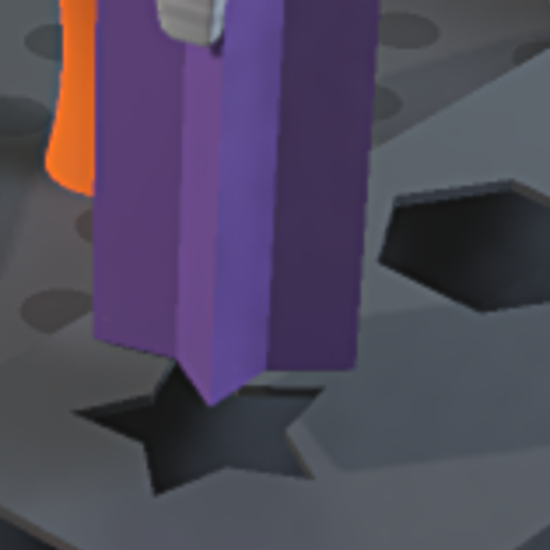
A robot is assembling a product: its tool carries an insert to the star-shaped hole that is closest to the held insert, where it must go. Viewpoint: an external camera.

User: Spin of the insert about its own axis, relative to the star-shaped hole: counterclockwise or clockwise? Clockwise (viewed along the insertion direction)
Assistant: counterclockwise

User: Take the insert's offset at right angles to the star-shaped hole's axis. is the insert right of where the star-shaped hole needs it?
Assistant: yes

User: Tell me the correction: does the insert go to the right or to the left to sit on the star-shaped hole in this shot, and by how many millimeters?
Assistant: To the left, 2.2 millimeters

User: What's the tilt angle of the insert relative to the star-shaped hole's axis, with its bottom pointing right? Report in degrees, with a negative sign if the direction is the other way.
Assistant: 0

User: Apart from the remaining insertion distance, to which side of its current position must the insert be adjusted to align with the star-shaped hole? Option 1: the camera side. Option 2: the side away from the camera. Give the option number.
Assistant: 1
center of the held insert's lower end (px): [229, 337]
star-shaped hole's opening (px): [209, 423]
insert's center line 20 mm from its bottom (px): [235, 199]
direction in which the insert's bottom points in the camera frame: [-0.10, 0.75, 0.65]
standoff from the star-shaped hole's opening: 1.13 cm
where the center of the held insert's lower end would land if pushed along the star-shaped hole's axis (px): [226, 412]
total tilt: 0 degrees
